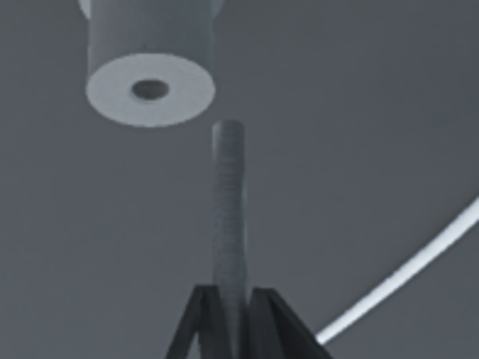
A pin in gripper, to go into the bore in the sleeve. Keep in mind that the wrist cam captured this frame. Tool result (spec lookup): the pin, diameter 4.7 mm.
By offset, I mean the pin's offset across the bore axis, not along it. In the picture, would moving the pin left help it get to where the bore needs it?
Yes

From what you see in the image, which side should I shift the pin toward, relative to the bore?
The left

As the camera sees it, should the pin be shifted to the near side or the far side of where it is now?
the far side

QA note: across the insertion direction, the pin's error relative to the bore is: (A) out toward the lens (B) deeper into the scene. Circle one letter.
A

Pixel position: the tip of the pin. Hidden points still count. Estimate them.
(228, 128)

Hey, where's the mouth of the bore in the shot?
(150, 92)

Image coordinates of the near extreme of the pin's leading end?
(228, 119)

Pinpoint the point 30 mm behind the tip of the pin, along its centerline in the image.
(230, 322)

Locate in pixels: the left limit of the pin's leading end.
(212, 128)

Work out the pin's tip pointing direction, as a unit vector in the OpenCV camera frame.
[0.05, -0.92, 0.39]

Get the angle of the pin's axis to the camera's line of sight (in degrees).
58°

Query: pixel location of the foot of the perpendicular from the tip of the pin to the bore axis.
(150, 140)

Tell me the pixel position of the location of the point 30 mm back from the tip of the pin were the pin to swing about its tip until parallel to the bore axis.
(234, 322)

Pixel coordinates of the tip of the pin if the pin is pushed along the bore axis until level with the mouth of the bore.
(226, 78)
